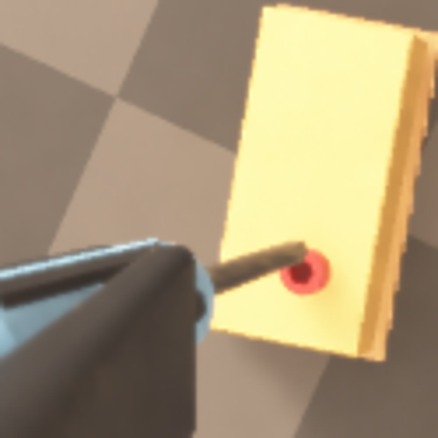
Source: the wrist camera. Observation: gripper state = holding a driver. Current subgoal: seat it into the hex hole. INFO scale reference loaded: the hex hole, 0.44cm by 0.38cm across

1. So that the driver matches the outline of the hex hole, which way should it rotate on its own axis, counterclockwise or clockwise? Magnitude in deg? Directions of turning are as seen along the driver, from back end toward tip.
Unclear from this view: probably between 24° clockwise and 12° counterclockwise. A closer look or another angle would help.
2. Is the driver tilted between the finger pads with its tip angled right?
no
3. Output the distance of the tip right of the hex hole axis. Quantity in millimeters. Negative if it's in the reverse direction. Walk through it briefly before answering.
Tip at (297, 250), hex hole at (301, 272)
Gap along the axis ≈ 20.8 mm
Pushed straight in, it lands at (326, 246)
Its miss has a component of 25.7 px right
Scale that way ≈ 6.15 px/mm
Offset = 25.7 / 6.15 = 4.2 mm
So: 4.2
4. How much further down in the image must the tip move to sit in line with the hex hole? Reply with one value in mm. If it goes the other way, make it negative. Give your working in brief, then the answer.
Tip at (297, 250), hex hole at (301, 272)
Gap along the axis ≈ 20.8 mm
Pushed straight in, it lands at (326, 246)
Its miss has a component of 26.0 px up in the image
Scale that way ≈ 6.21 px/mm
Offset = 26.0 / 6.21 = 4.2 mm
So: 4.2
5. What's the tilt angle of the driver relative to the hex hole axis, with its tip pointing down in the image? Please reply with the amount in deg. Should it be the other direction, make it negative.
-2
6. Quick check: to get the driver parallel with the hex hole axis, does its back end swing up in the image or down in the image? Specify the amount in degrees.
2° up
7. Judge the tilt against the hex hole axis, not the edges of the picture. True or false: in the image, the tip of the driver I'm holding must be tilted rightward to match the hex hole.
True
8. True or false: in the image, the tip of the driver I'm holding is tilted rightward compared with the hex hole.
False
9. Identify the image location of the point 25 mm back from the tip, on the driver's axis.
(264, 262)
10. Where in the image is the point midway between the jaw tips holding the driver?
(76, 328)
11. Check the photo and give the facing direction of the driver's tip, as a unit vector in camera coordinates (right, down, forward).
[0.00, -0.10, 1.00]
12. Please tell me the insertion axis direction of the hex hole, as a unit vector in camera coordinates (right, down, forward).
[0.05, -0.07, 1.00]
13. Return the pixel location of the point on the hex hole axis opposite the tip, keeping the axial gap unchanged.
(269, 278)
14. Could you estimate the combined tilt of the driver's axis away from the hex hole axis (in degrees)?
3
